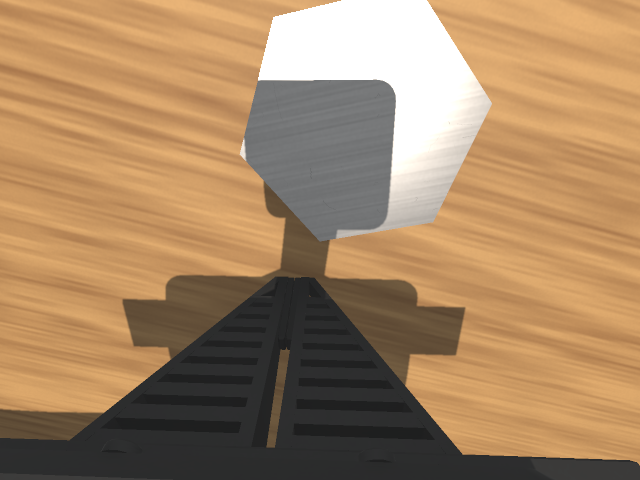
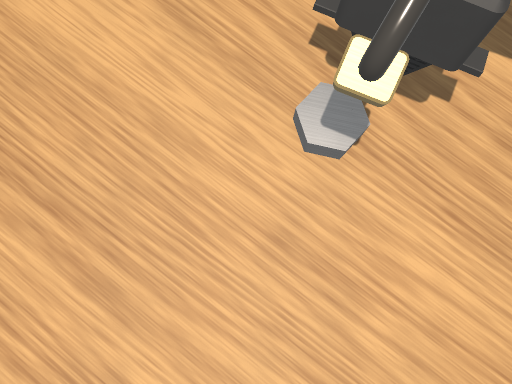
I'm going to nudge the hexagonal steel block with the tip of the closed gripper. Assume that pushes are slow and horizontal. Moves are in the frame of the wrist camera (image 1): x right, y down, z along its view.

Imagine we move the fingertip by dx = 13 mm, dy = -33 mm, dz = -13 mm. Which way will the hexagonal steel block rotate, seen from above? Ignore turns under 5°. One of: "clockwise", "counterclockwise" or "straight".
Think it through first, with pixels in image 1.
The push goes from (295, 282) to (338, 167).
In image 1, it goes mostly up.
The center of mass is at (357, 128).
The push's line passes through the center of mass.
Pushing up, through the center of mass, slides it with almost no turn.
Answer: straight
